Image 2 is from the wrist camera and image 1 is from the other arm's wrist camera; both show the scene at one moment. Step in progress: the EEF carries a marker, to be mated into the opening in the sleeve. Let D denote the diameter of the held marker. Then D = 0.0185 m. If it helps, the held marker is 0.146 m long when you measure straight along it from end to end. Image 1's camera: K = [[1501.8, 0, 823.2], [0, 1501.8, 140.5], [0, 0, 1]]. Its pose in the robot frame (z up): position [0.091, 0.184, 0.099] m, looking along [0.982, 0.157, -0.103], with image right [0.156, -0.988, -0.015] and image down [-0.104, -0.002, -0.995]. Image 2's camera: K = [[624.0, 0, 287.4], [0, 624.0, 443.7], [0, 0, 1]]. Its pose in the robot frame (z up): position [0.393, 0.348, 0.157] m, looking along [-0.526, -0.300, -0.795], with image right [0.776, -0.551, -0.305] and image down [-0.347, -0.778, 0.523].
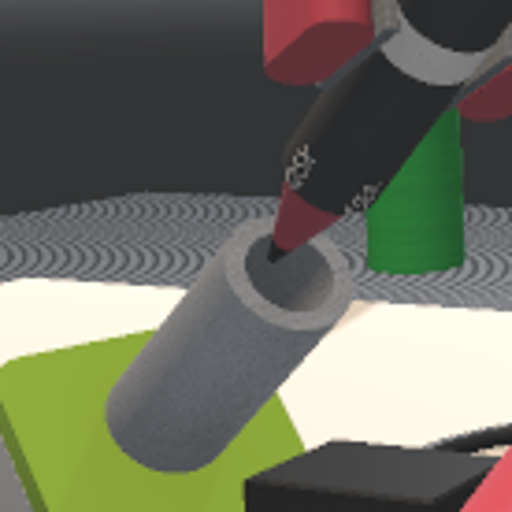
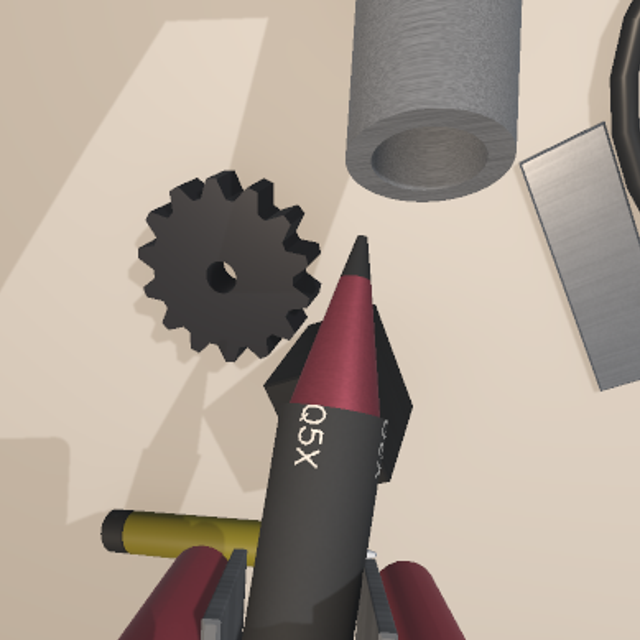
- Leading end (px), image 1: (272, 258)
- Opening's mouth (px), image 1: (290, 272)
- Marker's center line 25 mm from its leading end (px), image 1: (320, 190)
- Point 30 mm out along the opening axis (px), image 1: (359, 189)
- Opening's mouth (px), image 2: (428, 161)
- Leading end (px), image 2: (362, 237)
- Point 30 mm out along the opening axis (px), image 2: (419, 336)
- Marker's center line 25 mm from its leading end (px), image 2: (339, 378)
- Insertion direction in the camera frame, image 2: [0.07, -0.99, 0.10]
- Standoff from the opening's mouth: 11.4 mm
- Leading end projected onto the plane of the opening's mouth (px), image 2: (366, 175)
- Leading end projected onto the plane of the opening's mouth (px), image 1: (246, 289)

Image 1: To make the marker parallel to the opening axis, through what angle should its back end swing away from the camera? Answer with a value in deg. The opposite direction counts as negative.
6

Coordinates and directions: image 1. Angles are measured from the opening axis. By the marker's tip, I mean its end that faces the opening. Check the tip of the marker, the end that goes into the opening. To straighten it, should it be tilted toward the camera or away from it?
Toward the camera

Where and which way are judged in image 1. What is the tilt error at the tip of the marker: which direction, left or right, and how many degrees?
Right, 2°

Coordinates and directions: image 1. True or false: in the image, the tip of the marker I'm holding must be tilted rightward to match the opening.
False

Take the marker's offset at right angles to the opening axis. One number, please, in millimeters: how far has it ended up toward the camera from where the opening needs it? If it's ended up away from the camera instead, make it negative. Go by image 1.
+10.3 mm

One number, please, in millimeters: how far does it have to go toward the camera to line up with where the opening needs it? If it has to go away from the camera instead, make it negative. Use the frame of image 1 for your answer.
-10.3 mm

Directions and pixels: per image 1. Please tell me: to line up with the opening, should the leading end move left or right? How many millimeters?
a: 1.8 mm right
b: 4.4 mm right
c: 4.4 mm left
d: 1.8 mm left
b

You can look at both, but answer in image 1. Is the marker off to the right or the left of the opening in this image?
The left

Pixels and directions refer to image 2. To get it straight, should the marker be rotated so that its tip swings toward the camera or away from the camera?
Away from the camera

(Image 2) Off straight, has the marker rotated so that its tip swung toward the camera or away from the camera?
Toward the camera
